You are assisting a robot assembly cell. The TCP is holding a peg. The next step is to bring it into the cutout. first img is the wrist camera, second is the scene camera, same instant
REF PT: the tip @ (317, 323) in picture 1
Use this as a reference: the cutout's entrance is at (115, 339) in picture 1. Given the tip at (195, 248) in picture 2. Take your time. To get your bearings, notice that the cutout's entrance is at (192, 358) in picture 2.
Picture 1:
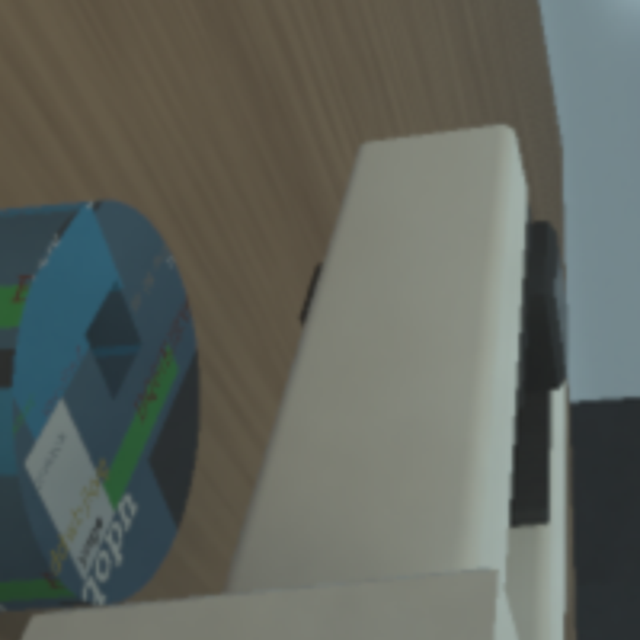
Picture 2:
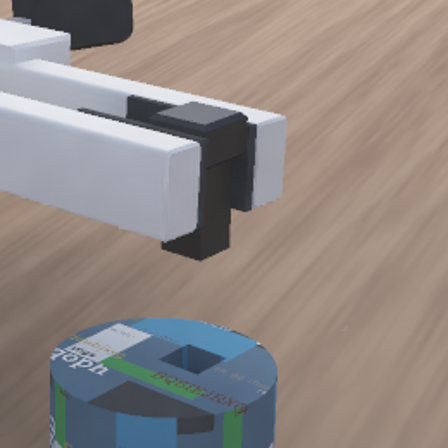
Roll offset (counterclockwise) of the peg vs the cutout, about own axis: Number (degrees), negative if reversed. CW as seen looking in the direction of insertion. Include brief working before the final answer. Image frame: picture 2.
Across its tip, its midline runs from (175, 242) to (215, 254)
Matched to the cutout, that would run from (176, 242) to (215, 254)
So it's rolled about 0°
So: 0
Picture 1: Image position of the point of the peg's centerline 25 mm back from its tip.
(533, 305)
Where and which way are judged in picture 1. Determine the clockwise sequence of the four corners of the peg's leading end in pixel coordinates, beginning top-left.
(316, 263), (334, 328), (319, 383), (299, 317)
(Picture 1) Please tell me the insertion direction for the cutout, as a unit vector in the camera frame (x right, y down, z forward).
[-0.99, 0.09, 0.06]
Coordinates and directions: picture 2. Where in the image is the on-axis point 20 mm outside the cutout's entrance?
(194, 267)
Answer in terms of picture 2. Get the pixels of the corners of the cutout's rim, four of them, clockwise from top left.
(157, 359), (188, 343), (227, 358), (197, 374)
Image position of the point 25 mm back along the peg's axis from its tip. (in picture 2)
(198, 128)
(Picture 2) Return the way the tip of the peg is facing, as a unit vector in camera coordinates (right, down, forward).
[0.01, 0.96, 0.27]
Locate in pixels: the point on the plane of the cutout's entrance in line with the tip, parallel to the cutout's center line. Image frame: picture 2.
(192, 358)
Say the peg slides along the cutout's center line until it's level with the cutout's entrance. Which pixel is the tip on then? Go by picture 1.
(115, 339)
